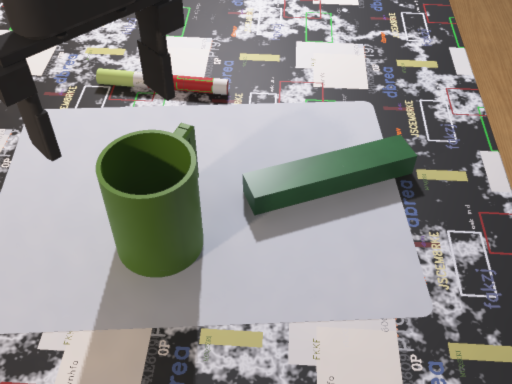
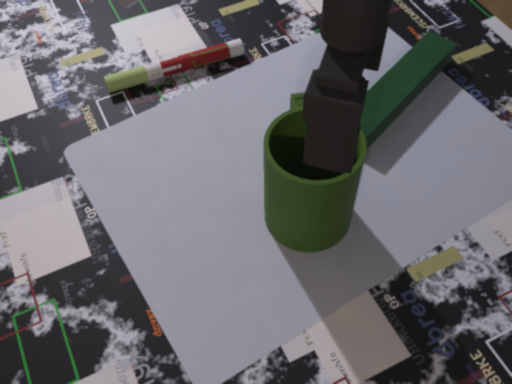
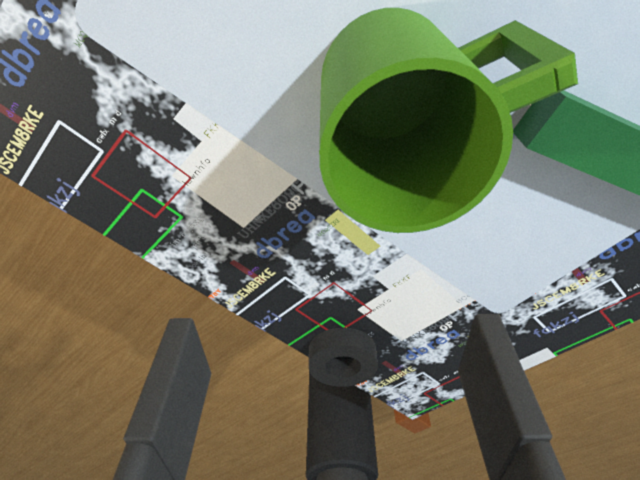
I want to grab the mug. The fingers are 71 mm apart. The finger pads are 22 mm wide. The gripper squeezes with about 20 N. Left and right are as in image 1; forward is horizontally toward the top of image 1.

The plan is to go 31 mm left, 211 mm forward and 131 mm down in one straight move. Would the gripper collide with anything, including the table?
No
